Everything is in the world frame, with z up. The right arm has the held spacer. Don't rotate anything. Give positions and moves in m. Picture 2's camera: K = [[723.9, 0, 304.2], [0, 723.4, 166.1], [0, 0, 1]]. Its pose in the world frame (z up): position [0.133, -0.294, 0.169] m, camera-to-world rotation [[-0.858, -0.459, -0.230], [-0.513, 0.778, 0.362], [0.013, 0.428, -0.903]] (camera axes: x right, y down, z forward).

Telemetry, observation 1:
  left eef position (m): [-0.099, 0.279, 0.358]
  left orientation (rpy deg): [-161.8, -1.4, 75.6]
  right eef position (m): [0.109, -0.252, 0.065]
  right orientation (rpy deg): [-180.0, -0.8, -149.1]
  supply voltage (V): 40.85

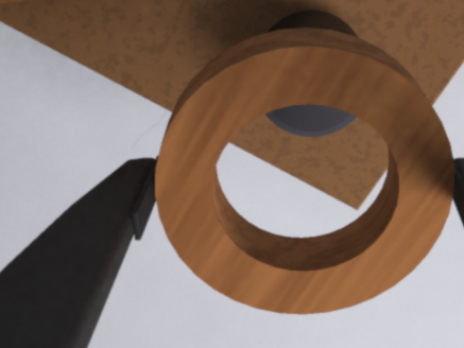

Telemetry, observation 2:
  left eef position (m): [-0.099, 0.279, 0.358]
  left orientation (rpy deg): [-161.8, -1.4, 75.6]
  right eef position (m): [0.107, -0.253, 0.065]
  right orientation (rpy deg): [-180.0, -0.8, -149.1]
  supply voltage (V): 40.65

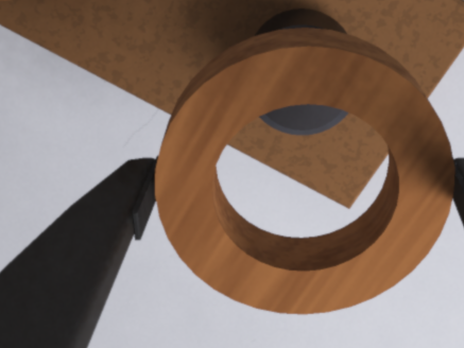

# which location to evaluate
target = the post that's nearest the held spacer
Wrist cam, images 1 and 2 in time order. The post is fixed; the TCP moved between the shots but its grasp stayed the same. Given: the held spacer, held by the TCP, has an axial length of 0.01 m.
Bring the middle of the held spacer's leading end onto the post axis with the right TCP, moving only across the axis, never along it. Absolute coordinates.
[0.107, -0.254, 0.065]
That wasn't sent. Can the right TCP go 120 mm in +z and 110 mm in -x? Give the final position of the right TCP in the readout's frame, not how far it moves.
[-0.003, -0.253, 0.185]
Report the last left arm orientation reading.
[-161.8, -1.4, 75.6]
